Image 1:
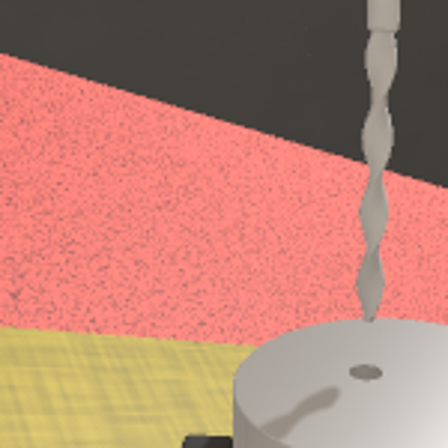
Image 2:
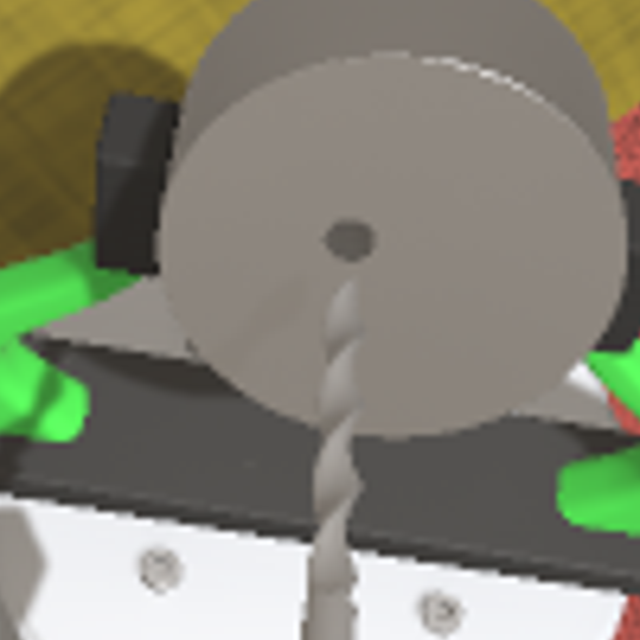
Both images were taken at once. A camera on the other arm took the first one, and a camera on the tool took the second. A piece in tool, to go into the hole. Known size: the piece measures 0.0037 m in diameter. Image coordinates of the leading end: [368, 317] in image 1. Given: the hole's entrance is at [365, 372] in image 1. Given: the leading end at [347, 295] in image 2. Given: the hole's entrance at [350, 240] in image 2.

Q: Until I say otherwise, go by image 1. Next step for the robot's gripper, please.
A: It's lined up and straight, so push it straight in.
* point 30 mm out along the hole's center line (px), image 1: [377, 147]
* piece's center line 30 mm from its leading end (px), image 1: [380, 80]
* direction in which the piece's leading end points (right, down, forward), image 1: [-0.06, 0.94, 0.34]
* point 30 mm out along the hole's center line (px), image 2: [337, 472]
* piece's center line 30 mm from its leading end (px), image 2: [333, 547]
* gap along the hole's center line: 8.0 mm
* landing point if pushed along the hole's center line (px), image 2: [350, 240]
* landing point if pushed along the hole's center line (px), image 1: [365, 372]
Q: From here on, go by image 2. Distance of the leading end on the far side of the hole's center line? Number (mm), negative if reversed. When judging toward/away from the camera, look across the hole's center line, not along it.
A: 0.0
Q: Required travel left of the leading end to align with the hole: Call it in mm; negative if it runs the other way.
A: 0.0
